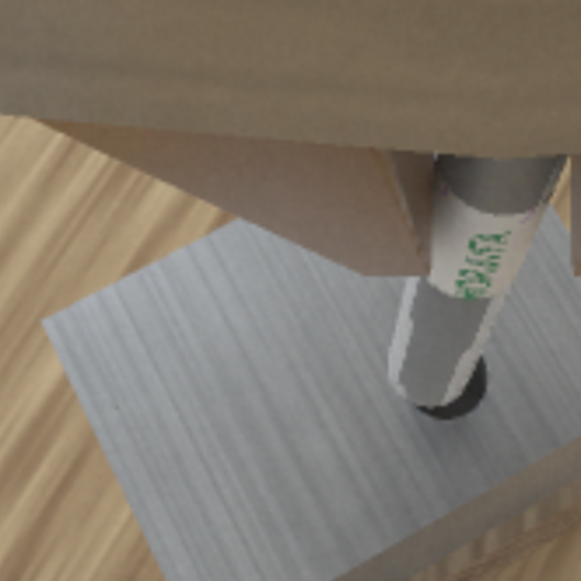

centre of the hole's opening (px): (446, 377)
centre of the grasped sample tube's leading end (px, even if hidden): (428, 369)
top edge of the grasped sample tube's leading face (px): (428, 334)
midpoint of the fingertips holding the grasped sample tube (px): (501, 213)
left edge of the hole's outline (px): (404, 377)
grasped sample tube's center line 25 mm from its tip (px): (450, 305)
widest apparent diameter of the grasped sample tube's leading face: 74 px
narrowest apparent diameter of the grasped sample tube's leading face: 70 px
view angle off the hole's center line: 13°

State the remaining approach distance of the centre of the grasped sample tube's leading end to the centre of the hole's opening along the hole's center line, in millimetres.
Unclear from nearly end-on: about 6 to 26 mm. A look from the side would help.
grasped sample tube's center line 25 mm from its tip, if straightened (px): (416, 321)
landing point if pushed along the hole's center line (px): (433, 390)

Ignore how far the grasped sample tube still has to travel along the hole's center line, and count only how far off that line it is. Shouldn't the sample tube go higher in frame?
Yes

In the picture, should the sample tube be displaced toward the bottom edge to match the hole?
No

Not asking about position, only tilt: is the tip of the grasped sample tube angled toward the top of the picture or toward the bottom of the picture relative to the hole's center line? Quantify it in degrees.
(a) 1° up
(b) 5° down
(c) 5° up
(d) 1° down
b

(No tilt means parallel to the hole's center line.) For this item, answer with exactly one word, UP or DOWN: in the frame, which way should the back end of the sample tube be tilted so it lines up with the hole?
DOWN

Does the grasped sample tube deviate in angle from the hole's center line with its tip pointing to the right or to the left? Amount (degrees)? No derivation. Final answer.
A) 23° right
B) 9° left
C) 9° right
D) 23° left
B

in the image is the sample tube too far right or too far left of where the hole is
too far left

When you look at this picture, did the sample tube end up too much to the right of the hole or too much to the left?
left
